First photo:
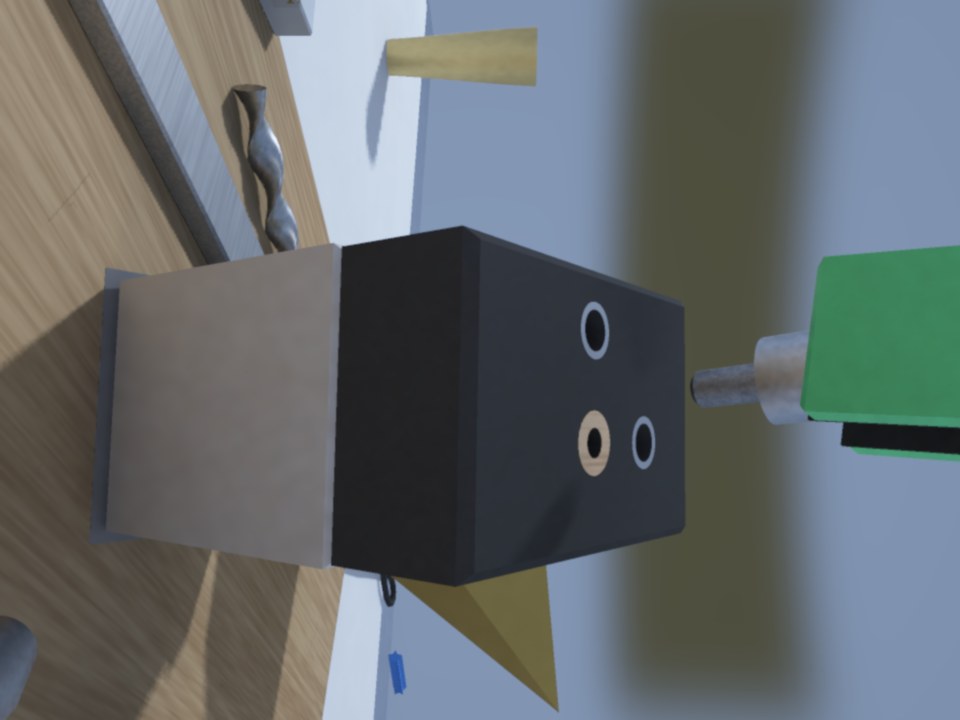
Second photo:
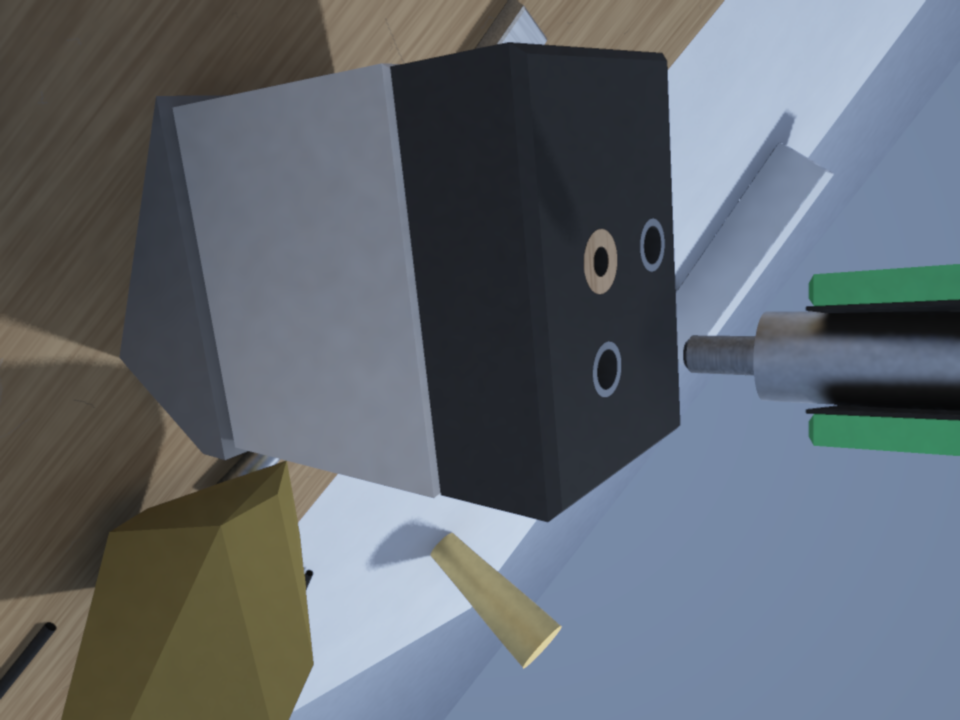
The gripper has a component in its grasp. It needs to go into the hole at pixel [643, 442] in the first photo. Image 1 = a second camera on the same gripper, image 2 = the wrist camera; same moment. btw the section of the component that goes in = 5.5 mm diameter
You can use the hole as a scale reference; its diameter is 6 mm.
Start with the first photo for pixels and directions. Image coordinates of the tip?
(695, 390)
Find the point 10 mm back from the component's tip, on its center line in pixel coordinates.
(763, 381)
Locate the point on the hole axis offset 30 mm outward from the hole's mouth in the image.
(853, 448)
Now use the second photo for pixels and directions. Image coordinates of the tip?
(687, 353)
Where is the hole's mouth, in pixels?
(607, 369)
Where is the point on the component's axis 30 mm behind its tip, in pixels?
(922, 360)
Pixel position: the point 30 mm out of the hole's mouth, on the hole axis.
(823, 391)
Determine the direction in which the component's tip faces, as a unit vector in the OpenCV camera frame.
[-0.84, -0.03, 0.55]
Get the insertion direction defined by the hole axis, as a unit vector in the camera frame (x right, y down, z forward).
[-0.78, -0.08, 0.62]
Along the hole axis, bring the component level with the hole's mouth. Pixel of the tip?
(633, 349)
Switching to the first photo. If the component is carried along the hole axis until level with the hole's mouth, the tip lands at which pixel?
(640, 390)
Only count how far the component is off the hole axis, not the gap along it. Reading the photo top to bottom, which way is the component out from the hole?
Toward the top
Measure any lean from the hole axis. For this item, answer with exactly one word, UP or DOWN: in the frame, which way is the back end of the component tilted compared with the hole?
UP
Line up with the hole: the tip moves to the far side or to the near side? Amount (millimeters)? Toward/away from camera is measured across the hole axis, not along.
far side, 1 mm
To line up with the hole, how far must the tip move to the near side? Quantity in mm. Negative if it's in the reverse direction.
-1
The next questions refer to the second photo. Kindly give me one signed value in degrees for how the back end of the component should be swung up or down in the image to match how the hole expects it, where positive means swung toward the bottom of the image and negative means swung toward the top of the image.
+3°
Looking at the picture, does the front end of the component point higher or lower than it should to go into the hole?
lower
